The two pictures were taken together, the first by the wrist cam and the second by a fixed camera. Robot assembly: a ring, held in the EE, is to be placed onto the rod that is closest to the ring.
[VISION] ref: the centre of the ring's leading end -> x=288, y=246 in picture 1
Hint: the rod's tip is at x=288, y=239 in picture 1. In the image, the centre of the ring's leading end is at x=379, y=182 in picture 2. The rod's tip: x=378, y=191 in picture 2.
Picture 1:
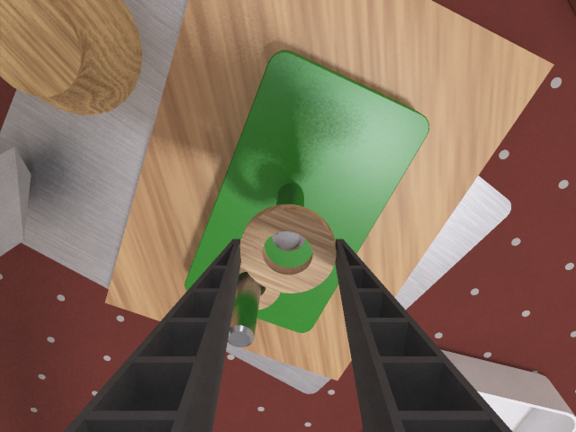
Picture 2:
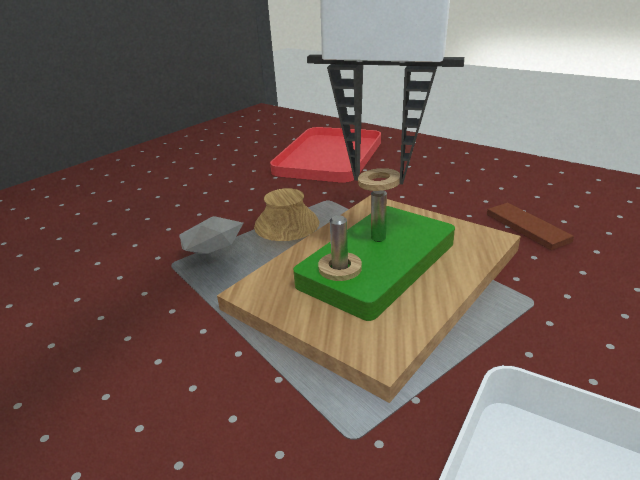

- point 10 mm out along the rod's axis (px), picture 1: x=288, y=250
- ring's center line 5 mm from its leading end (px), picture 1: x=287, y=252
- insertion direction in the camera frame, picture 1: [0.02, -0.43, 0.90]
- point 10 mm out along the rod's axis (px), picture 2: x=379, y=181
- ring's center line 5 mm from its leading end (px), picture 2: x=379, y=177
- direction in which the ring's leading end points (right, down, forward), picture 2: [0.12, 0.86, 0.50]
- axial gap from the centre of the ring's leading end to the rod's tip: 9 mm
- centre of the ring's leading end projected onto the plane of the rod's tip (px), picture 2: x=379, y=190
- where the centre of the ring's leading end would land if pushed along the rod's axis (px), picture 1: x=289, y=236

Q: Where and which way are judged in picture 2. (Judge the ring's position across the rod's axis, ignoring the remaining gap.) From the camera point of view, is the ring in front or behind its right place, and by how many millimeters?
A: Behind, 1 mm

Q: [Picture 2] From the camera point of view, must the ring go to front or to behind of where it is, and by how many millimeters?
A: To front, 1 mm

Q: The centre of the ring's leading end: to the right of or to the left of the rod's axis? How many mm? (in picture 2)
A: 0 mm

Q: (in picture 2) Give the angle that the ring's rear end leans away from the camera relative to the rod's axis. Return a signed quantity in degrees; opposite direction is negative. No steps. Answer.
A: 0

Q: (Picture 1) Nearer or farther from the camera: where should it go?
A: farther

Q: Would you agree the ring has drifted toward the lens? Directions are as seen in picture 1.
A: Yes
